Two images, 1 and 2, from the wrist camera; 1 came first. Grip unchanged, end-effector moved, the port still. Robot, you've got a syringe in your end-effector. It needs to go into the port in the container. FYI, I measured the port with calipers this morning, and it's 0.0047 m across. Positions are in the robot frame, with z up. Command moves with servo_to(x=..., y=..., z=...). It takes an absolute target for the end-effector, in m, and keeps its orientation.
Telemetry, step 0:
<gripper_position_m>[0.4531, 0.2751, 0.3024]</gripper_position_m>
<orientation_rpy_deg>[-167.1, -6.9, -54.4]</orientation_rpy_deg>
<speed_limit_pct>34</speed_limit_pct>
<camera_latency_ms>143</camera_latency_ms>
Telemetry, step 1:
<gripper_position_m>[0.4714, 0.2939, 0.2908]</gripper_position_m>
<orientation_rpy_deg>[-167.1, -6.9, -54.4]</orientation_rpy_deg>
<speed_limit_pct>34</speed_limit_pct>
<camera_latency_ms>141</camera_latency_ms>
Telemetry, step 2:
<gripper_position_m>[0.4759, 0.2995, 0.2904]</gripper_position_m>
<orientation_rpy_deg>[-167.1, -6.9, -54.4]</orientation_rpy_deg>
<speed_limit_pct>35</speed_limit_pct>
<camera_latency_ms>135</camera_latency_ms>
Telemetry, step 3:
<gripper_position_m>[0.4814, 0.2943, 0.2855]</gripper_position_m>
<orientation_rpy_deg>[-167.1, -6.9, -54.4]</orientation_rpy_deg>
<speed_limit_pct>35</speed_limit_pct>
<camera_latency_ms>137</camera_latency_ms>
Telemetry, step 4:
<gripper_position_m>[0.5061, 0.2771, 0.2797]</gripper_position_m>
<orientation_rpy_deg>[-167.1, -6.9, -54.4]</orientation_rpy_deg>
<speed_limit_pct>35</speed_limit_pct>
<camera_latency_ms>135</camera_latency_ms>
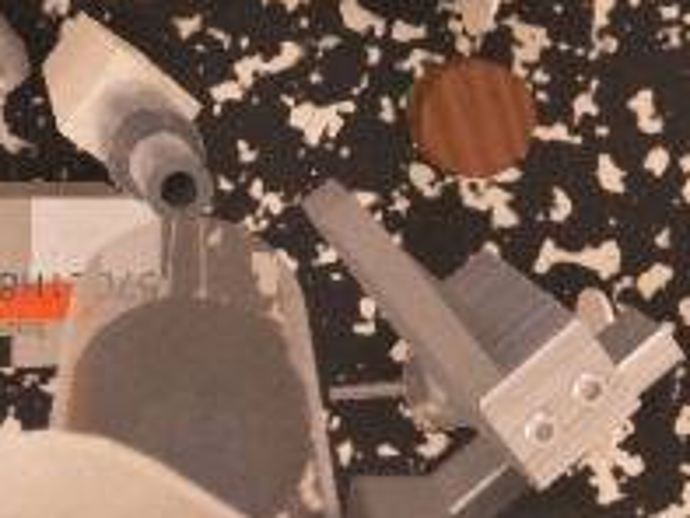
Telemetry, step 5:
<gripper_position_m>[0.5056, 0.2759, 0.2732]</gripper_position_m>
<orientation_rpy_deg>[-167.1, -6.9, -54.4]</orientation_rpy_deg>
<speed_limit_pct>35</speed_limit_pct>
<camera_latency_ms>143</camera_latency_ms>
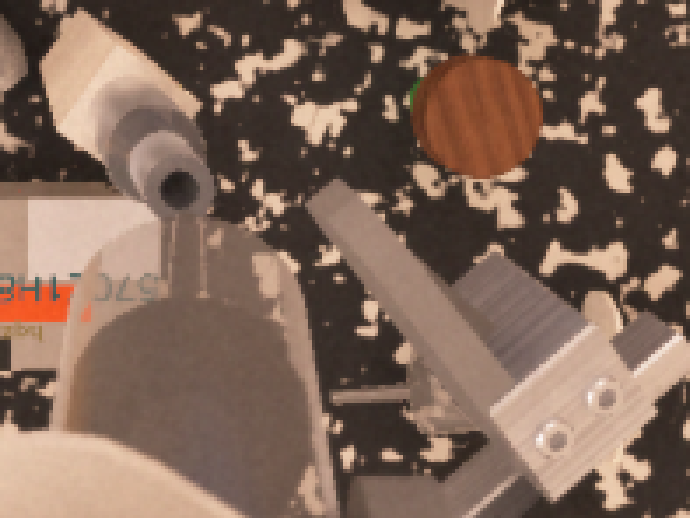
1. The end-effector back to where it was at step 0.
servo_to(x=0.4531, y=0.2751, z=0.3024)
